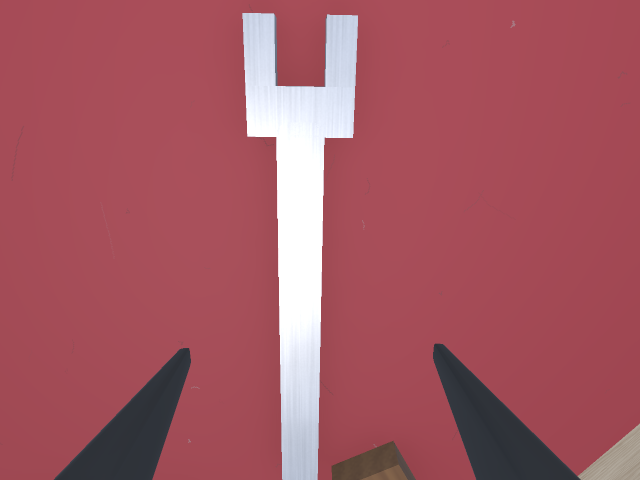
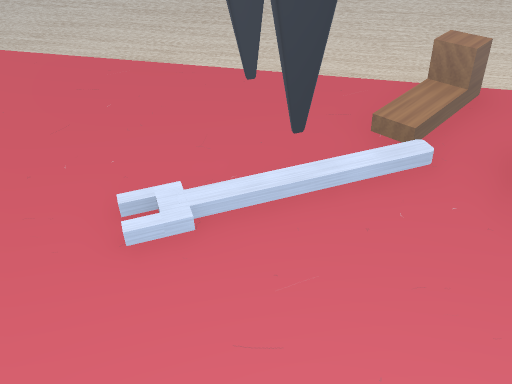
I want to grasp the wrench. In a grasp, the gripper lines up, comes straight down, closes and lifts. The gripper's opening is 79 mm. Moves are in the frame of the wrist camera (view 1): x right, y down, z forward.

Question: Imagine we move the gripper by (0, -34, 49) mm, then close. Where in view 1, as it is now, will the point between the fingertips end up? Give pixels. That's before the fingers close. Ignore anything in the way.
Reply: (314, 245)

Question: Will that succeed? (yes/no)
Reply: yes

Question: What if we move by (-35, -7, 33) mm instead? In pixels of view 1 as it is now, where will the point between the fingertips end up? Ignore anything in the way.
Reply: (225, 313)

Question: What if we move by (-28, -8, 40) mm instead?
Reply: (248, 308)

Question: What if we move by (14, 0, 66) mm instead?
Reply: (343, 317)

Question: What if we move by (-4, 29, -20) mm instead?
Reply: (296, 474)
